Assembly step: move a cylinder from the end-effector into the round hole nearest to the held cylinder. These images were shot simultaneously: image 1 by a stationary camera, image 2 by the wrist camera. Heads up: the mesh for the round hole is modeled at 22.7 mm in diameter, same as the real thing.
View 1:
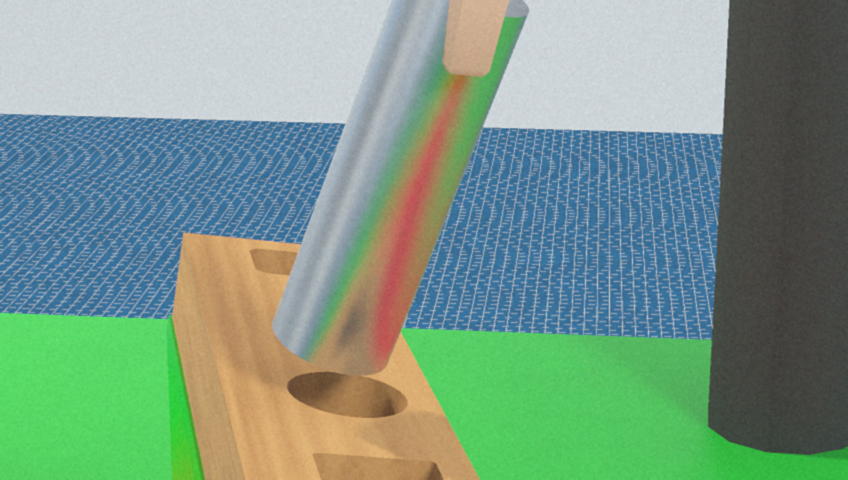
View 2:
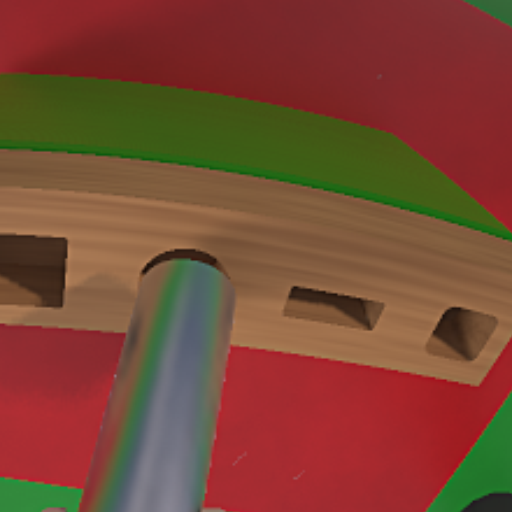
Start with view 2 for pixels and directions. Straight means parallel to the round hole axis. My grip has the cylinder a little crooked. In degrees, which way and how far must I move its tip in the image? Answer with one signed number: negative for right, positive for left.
12°
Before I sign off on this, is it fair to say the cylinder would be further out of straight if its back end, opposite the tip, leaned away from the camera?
Yes
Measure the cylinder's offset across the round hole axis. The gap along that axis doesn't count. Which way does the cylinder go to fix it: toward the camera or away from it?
Away from the camera, 4.7 mm.
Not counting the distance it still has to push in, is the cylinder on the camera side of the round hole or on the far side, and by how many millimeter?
On the camera side, 4.7 mm.
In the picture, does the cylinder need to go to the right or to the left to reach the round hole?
It needs to go to the left.
